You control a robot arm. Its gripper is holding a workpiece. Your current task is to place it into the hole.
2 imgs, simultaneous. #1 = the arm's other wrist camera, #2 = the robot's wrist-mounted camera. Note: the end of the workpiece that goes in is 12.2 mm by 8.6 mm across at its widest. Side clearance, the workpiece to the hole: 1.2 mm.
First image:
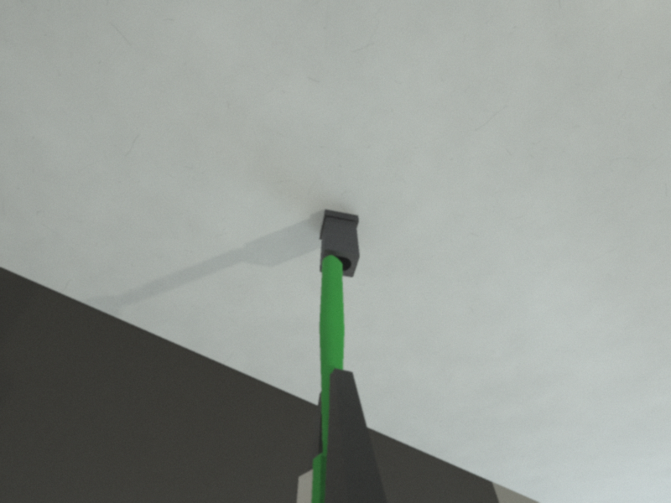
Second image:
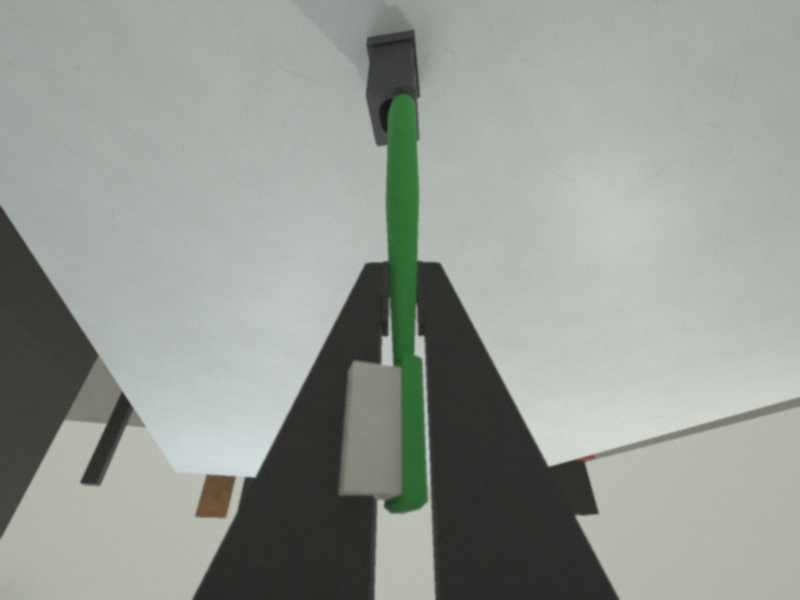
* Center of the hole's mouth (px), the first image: (339, 263)
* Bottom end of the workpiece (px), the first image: (332, 259)
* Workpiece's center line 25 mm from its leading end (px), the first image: (332, 288)
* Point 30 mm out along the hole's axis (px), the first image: (339, 299)
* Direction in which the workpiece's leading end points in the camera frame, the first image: [-0.01, -0.58, 0.81]
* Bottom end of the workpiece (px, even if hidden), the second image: (401, 106)
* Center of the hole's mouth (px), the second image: (393, 118)
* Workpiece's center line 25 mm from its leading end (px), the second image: (401, 145)
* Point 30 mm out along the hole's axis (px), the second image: (393, 165)
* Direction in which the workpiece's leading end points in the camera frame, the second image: [0.00, -0.82, 0.57]
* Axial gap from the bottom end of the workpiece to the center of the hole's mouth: 2.0 mm
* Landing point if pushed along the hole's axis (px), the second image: (401, 103)
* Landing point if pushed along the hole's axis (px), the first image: (332, 257)

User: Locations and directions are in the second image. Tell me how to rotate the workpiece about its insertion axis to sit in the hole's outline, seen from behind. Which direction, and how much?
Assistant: Counterclockwise, 26 degrees

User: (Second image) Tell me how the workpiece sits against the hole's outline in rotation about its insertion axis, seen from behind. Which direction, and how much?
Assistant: Clockwise, 26 degrees

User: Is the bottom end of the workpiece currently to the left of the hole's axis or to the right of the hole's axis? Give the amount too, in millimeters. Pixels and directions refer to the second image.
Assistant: Right, 2.8 mm

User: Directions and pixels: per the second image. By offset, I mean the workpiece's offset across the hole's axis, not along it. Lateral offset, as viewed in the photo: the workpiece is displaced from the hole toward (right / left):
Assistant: Right

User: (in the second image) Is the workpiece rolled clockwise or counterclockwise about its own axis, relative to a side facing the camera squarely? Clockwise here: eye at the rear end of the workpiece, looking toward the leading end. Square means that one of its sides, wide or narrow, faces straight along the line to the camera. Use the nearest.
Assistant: Clockwise

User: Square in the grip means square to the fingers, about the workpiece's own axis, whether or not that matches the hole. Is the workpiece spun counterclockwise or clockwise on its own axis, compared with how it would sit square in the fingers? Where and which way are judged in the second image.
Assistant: Clockwise

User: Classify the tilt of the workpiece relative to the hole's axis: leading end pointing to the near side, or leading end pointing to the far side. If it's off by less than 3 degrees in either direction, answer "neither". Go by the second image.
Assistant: neither

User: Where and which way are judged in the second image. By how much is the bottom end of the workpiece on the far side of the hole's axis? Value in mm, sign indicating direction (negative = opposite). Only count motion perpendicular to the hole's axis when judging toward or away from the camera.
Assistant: -5.6

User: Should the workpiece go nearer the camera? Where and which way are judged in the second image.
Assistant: No
